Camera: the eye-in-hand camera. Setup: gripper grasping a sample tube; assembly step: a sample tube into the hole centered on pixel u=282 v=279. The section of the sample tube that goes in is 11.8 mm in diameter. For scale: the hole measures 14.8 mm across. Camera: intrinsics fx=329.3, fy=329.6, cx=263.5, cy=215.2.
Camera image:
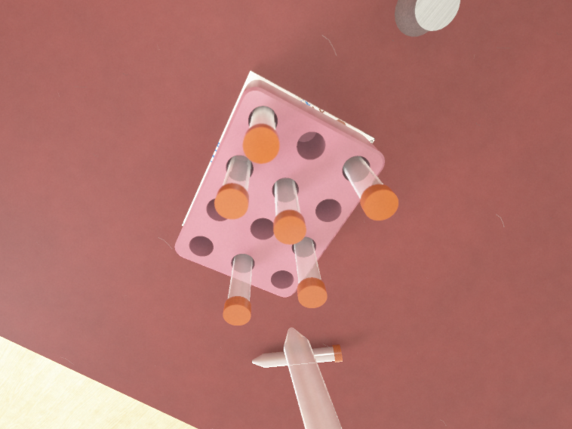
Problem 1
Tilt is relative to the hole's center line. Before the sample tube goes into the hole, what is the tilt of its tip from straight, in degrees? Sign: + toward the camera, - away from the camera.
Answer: -5°

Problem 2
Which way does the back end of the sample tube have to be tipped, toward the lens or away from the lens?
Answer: Away from the lens

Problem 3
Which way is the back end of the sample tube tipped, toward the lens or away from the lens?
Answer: Toward the lens

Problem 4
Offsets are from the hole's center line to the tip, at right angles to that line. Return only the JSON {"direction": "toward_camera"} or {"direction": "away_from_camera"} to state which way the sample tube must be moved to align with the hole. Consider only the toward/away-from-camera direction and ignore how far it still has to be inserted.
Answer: {"direction": "away_from_camera"}

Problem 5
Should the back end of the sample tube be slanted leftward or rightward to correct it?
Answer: It should be slanted leftward.

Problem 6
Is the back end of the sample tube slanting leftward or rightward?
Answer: It slants rightward.

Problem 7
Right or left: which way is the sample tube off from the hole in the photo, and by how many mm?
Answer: Right, 3 mm

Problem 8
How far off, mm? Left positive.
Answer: -3 mm

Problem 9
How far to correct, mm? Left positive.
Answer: 3 mm
